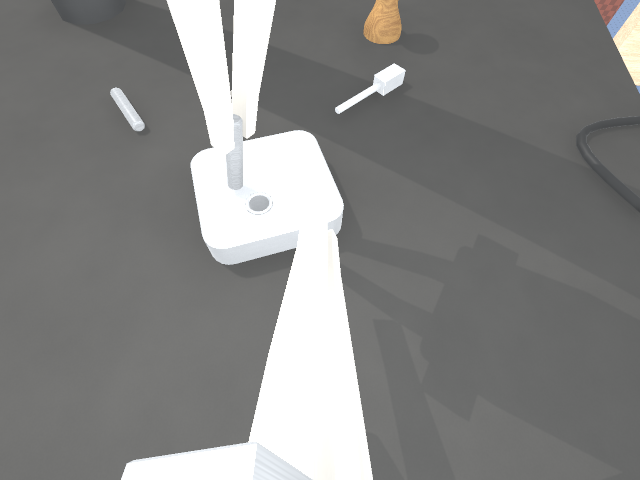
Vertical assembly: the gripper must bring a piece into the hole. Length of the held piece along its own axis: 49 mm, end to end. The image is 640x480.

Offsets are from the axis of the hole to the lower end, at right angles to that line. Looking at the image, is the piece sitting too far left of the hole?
Yes

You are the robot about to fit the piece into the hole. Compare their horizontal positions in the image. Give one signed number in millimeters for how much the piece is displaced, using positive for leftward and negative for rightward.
+10.3 mm

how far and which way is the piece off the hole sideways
10.3 mm left

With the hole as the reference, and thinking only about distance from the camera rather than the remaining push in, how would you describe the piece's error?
Further from the camera than the target

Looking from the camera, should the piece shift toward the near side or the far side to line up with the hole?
Near side

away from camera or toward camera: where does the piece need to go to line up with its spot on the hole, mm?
toward camera, 14.6 mm

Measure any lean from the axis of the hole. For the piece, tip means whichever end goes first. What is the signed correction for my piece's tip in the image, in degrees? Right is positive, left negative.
9°
